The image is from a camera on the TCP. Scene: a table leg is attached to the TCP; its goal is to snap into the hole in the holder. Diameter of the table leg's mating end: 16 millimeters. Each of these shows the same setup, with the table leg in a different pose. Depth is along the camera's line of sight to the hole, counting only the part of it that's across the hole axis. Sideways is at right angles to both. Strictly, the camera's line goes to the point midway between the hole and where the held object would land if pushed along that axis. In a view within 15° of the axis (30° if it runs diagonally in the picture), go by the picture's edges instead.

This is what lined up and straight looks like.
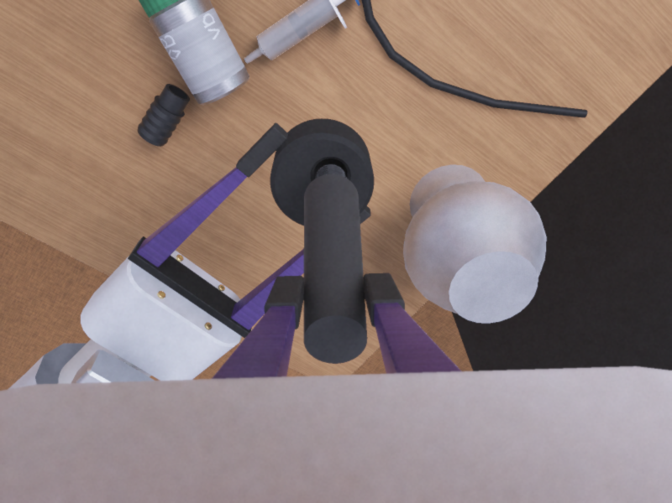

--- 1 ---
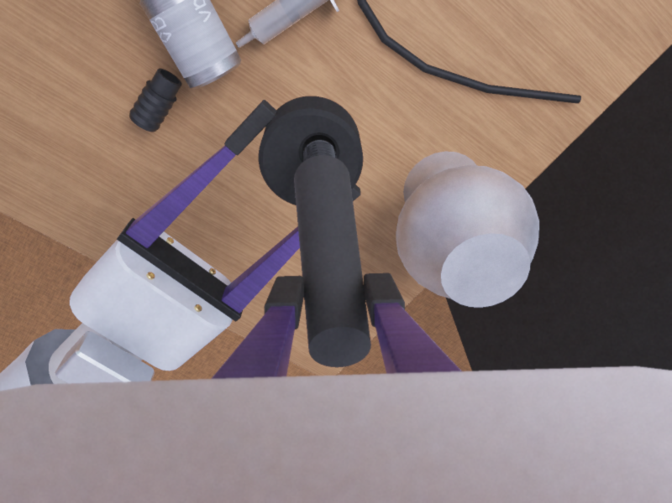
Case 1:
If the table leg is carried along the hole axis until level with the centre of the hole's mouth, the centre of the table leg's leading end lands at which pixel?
(319, 147)

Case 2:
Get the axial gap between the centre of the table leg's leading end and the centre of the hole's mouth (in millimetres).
9 mm

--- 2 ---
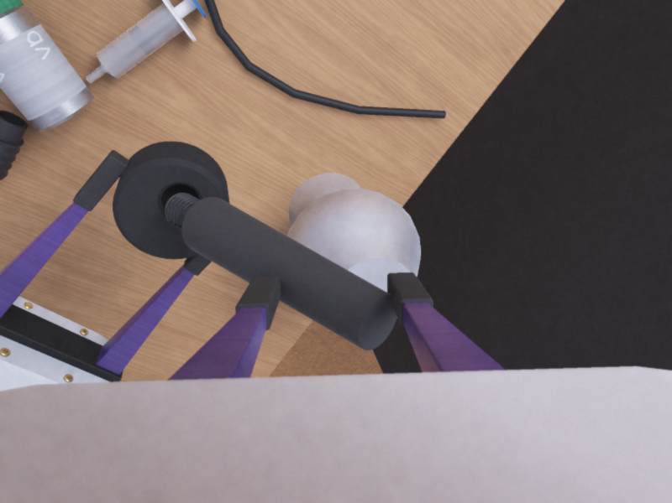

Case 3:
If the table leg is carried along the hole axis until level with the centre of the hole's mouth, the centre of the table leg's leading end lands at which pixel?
(180, 201)

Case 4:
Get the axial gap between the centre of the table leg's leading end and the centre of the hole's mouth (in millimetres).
8 mm

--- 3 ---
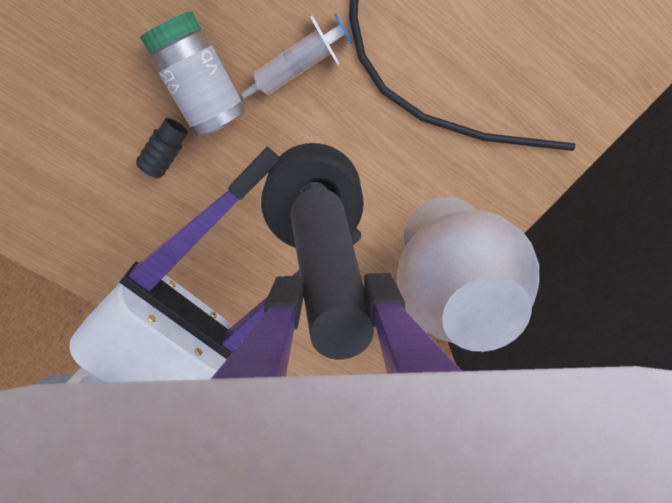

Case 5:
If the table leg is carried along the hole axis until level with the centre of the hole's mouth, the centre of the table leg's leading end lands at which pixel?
(314, 194)

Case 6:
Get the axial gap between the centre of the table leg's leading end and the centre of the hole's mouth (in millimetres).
3 mm

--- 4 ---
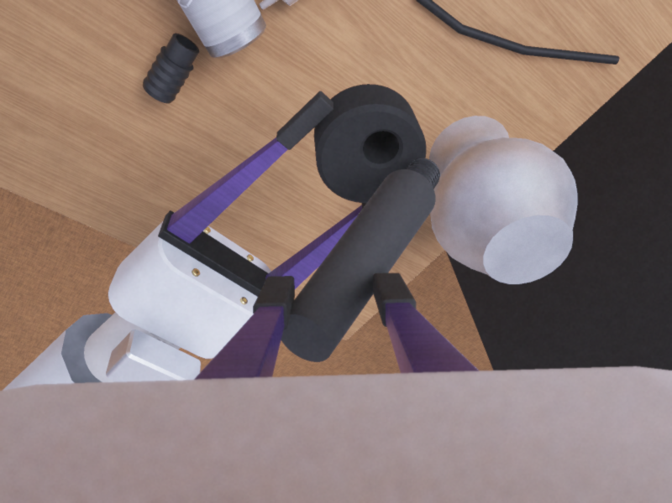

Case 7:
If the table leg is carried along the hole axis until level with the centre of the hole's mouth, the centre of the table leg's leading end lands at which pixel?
(420, 164)

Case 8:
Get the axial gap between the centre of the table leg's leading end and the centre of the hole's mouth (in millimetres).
8 mm

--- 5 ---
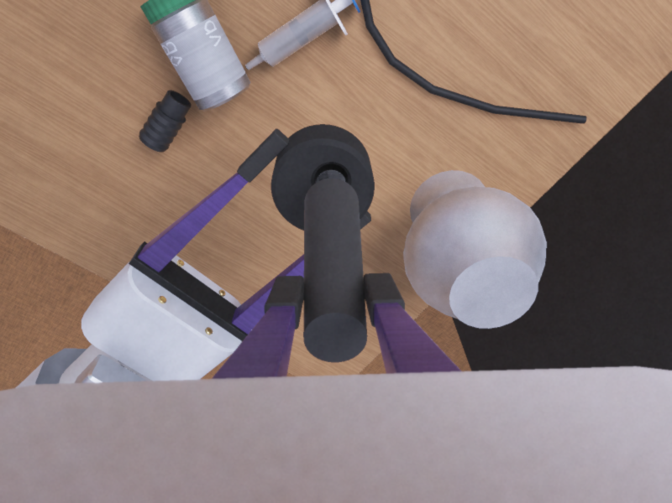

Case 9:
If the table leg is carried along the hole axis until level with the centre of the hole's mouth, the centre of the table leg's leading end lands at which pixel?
(330, 181)

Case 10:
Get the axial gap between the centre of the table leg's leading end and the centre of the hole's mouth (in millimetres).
3 mm

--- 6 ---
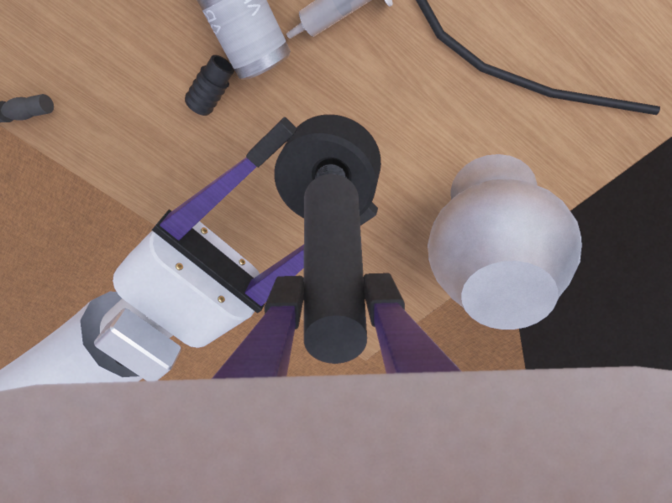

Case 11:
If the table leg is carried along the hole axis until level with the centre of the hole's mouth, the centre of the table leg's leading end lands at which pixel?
(331, 175)

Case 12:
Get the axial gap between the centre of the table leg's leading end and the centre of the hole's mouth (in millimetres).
3 mm

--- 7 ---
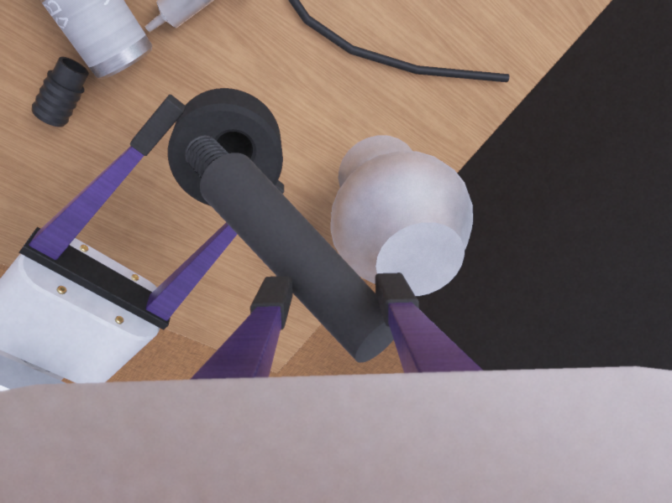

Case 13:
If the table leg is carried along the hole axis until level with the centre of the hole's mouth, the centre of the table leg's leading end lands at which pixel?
(203, 141)

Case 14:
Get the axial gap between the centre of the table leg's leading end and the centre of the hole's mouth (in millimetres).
12 mm
